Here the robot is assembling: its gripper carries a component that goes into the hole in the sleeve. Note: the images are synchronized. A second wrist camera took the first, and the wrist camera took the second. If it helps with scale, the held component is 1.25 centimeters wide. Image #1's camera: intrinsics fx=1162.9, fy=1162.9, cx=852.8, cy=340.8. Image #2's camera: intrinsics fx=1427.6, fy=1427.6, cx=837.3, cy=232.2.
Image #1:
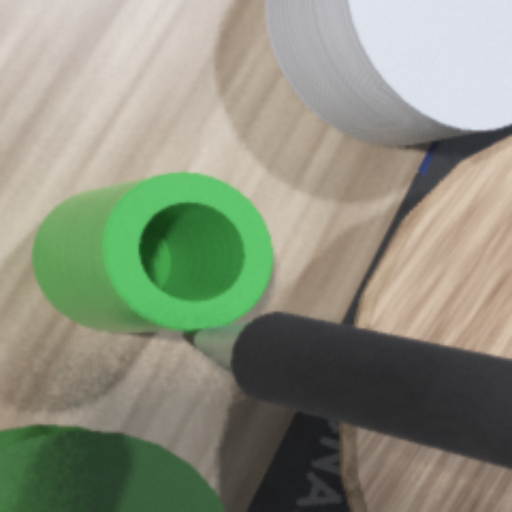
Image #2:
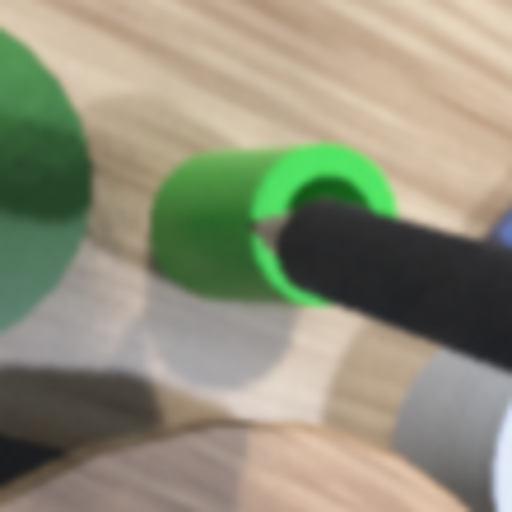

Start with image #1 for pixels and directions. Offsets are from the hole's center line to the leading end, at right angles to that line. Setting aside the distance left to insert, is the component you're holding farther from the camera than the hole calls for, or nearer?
Nearer
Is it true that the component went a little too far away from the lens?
No
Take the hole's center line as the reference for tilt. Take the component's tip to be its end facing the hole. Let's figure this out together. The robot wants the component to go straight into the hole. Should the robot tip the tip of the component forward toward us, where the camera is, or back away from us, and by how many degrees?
Back away from us, 6.5 degrees.
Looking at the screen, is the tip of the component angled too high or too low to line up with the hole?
Too high
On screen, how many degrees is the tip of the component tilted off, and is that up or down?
8.4°, up
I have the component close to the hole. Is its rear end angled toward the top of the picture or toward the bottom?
Bottom
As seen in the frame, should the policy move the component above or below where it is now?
Above
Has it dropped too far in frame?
Yes
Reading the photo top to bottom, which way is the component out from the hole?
Toward the bottom
